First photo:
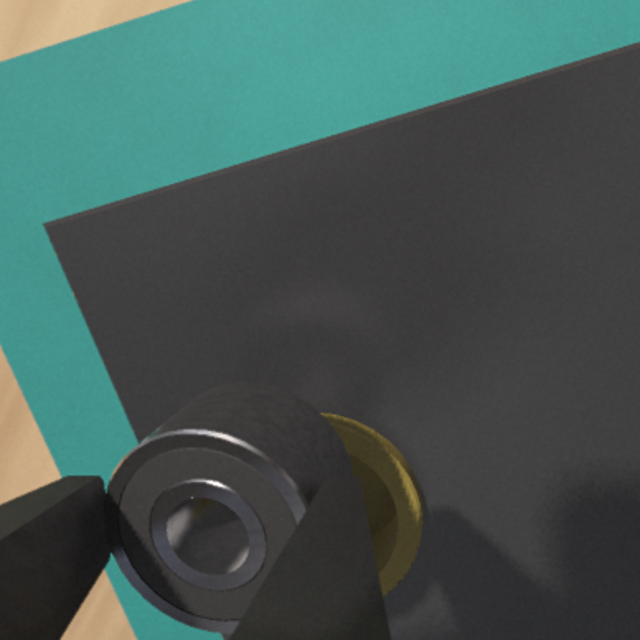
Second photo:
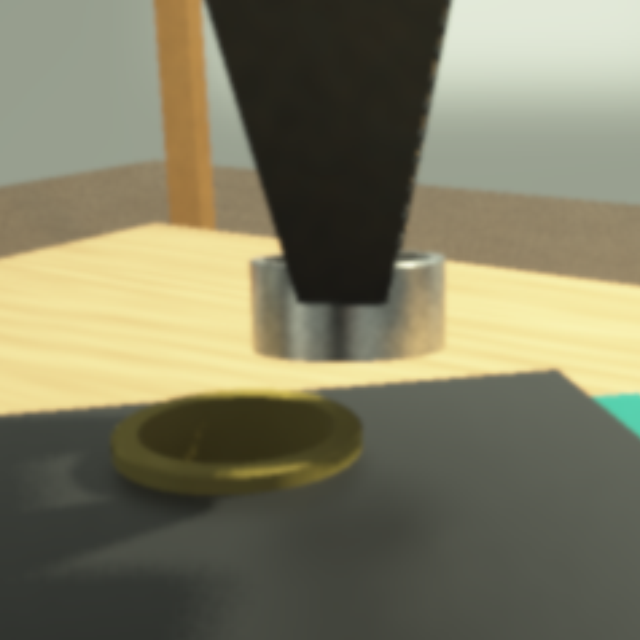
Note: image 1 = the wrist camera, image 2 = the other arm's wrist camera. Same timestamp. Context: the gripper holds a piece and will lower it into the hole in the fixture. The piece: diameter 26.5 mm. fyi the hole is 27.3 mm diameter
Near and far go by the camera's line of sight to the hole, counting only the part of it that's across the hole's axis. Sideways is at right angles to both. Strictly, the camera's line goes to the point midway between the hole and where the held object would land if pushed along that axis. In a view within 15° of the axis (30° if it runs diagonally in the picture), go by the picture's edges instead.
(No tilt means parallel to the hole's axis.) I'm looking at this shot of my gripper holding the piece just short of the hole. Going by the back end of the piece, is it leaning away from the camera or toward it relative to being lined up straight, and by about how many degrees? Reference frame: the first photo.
Away from the camera, 4°
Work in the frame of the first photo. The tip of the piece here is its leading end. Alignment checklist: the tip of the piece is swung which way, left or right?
right
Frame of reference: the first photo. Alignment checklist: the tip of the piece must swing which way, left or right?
left
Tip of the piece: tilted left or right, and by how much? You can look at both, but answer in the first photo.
Right by 7°
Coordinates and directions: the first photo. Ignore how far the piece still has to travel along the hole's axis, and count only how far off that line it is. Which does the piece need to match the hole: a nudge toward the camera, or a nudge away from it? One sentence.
It needs a nudge away from the camera.
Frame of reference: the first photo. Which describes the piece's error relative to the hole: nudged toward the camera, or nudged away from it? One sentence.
It's nudged toward the camera.
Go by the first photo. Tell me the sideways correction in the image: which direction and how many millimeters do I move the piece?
Right, 9.8 mm
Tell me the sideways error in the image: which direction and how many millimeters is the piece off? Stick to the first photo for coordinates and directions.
Left, 9.8 mm
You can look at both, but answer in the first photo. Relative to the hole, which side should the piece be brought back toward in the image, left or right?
Right
